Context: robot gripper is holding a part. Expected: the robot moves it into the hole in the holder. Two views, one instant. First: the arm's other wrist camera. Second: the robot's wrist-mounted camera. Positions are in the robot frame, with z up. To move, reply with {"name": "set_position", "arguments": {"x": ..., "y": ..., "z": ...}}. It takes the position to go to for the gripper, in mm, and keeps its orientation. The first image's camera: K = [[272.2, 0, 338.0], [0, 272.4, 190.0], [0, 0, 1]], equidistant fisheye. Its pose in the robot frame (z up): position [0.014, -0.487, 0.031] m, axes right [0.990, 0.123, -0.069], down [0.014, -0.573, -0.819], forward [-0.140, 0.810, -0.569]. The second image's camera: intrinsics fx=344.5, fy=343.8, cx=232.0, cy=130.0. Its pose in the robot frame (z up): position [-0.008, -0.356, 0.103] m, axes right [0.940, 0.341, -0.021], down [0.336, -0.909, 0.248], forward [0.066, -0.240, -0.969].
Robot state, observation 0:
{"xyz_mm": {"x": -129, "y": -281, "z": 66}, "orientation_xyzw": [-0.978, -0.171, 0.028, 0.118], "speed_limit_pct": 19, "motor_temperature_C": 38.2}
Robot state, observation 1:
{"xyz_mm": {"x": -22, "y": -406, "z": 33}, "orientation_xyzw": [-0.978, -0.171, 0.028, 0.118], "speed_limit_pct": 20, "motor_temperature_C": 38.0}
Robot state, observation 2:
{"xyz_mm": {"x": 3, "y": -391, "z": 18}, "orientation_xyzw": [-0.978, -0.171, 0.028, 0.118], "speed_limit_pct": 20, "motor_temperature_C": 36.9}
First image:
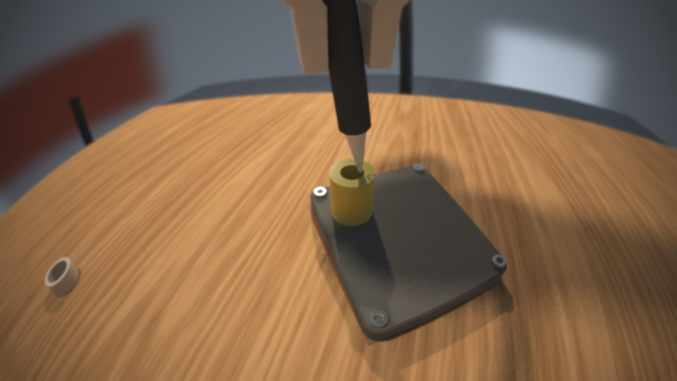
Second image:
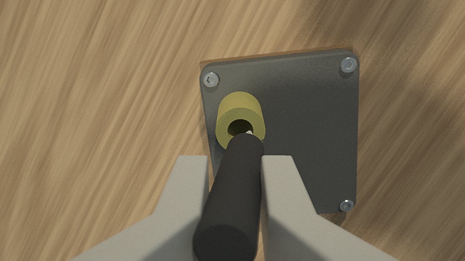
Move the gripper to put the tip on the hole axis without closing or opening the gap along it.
{"name": "set_position", "arguments": {"x": -1, "y": -392, "z": 18}}

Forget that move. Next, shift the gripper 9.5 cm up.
{"name": "set_position", "arguments": {"x": 3, "y": -391, "z": 113}}
